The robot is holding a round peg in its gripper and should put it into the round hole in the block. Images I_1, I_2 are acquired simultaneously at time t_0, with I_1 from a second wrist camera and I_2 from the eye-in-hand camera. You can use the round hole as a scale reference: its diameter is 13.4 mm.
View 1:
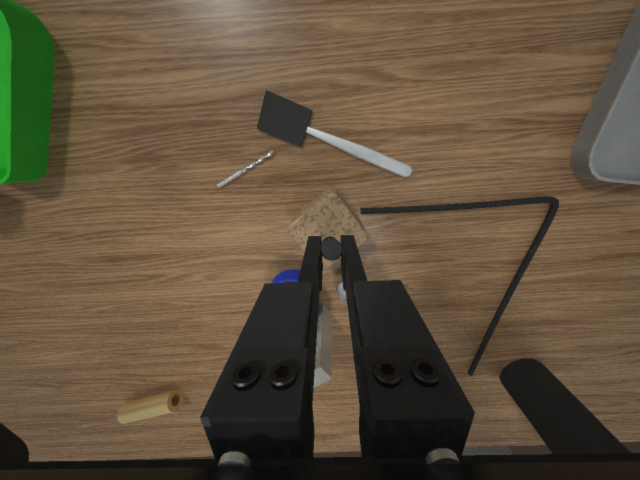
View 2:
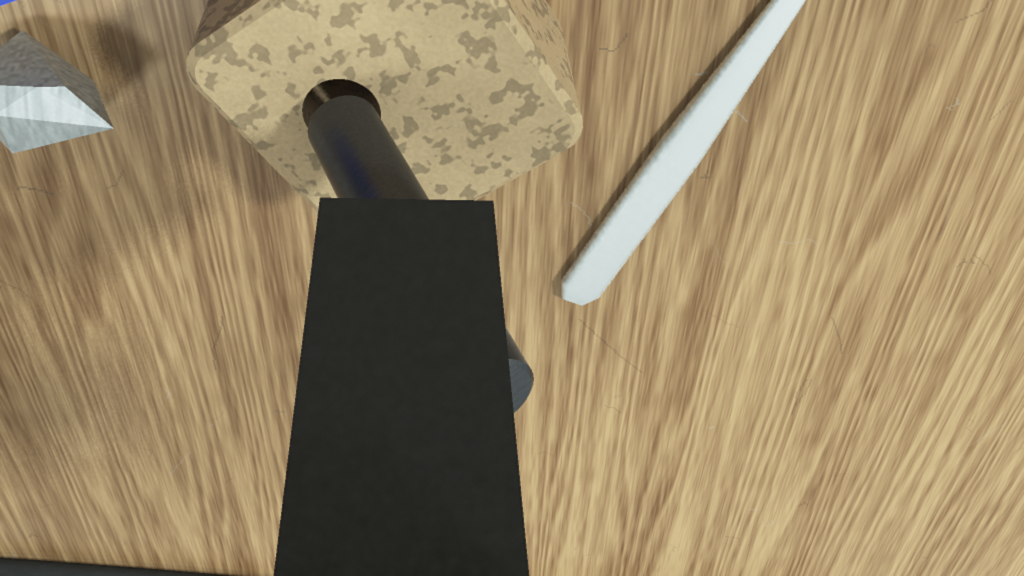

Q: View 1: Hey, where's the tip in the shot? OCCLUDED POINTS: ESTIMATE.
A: (330, 245)
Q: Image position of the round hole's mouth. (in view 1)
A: (330, 244)
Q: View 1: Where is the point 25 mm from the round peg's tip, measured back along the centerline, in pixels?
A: (330, 246)
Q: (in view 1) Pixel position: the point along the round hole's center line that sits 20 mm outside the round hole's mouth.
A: (330, 253)
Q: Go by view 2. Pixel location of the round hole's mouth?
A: (341, 113)
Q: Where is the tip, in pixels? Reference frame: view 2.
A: (342, 125)
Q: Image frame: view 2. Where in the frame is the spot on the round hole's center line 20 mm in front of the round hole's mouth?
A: (334, 181)
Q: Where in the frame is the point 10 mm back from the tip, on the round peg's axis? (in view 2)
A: (360, 158)
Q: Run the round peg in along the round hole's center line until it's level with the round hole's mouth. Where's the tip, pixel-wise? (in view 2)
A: (343, 115)
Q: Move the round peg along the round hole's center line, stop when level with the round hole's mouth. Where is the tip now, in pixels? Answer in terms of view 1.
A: (330, 243)
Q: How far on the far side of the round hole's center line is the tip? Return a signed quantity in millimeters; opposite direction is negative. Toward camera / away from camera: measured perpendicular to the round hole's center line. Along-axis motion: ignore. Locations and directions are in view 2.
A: 0
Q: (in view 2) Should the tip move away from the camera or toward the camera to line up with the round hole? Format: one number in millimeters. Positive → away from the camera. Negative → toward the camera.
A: 0
